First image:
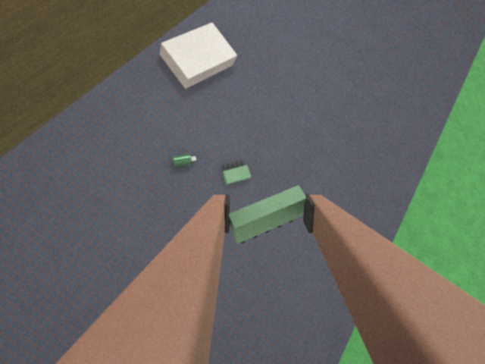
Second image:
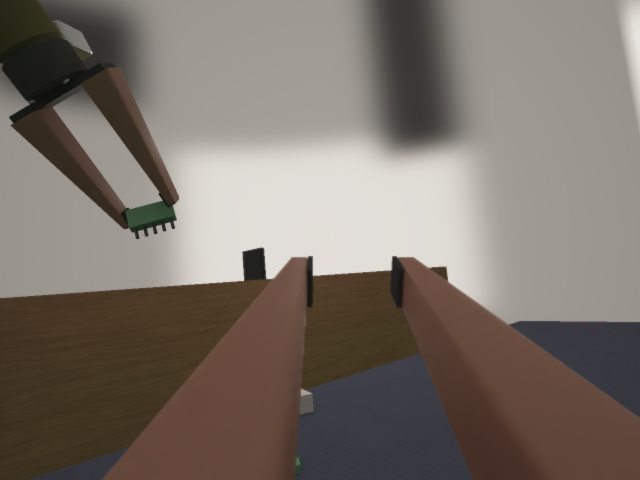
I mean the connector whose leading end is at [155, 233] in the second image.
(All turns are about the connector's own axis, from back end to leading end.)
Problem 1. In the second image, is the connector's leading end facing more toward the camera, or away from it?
toward
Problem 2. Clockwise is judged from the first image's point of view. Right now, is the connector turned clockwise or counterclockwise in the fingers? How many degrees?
counterclockwise, 23°
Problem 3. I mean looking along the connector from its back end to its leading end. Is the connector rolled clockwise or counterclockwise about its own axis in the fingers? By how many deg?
counterclockwise, 23°
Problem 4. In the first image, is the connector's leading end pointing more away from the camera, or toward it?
away
